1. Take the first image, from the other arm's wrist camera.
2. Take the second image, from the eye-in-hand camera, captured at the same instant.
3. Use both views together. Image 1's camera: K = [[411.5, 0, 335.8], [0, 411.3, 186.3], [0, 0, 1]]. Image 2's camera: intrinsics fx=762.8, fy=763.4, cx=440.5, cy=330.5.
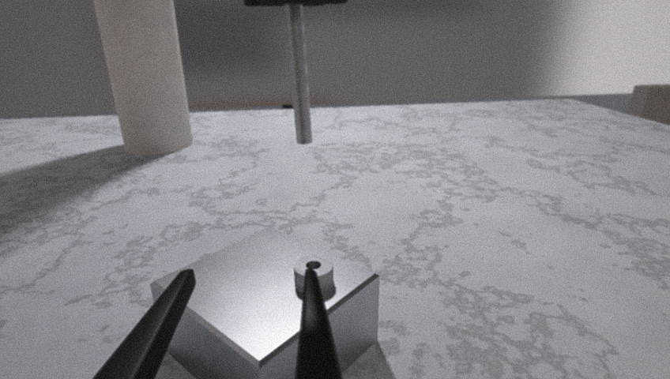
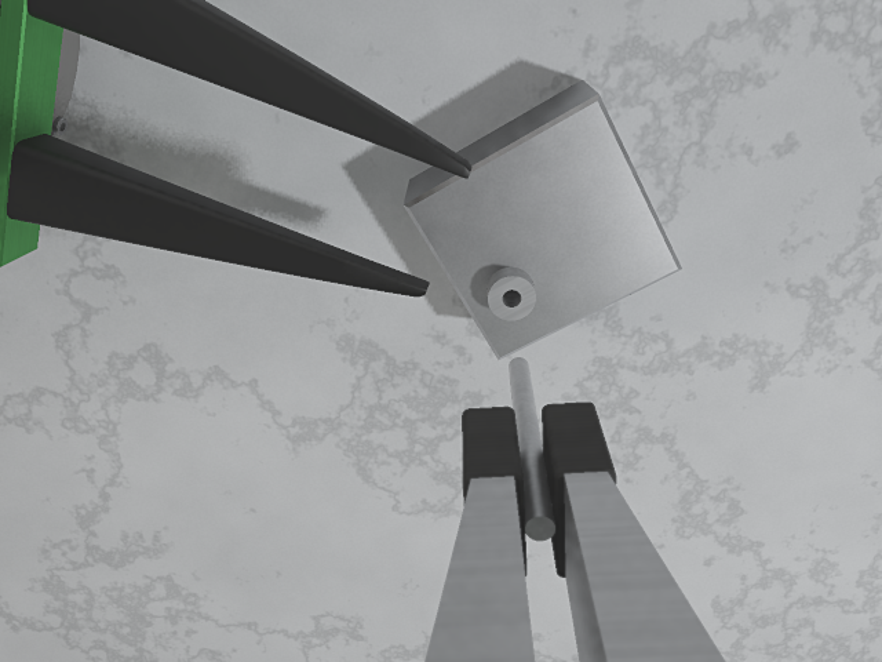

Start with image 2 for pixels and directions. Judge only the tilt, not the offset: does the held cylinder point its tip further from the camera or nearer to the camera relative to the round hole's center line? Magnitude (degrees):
3° further
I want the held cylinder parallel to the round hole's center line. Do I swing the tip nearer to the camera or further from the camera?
nearer
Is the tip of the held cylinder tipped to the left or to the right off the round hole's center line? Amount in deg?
0°
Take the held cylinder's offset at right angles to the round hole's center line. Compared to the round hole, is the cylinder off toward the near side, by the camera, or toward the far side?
Toward the near side, 1.7 mm.
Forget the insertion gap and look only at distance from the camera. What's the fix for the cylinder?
Move it away from the camera.
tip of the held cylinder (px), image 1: (304, 141)
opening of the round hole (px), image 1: (313, 265)
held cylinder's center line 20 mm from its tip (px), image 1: (298, 68)
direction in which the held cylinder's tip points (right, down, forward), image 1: [0.05, 0.91, 0.40]
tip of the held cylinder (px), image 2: (518, 366)
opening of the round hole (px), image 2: (511, 298)
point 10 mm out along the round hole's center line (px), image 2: (514, 313)
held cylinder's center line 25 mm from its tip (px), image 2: (526, 423)
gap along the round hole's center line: 41.6 mm
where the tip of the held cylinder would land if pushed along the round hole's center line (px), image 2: (507, 293)
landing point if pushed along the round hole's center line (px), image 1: (310, 267)
